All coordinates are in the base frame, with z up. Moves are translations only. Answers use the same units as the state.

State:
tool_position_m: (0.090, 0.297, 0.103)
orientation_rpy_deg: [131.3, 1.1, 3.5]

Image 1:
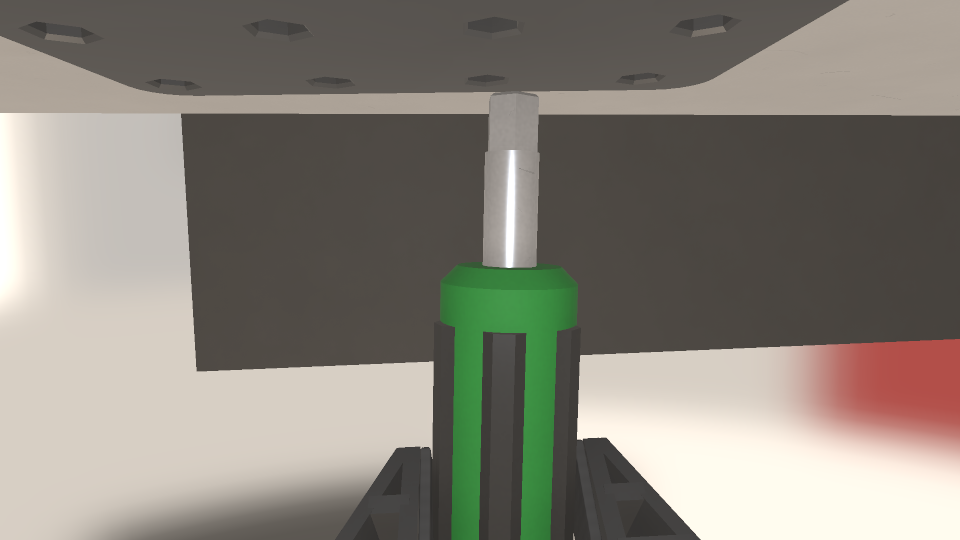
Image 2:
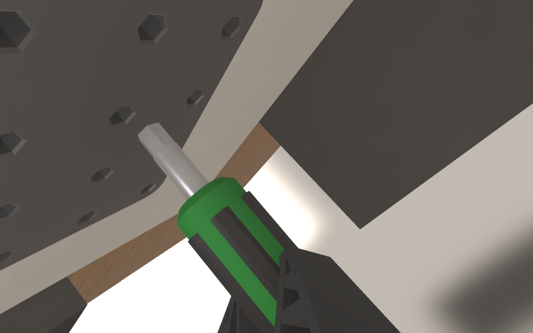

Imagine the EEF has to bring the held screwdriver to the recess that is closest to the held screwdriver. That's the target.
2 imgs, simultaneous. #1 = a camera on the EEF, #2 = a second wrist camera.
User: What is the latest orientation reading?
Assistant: [131.3, 1.1, 3.5]
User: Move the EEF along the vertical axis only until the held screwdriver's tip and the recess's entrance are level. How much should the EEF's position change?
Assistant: (0.000, 0.000, -0.011)
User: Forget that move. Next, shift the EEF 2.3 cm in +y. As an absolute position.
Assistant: (0.090, 0.320, 0.103)
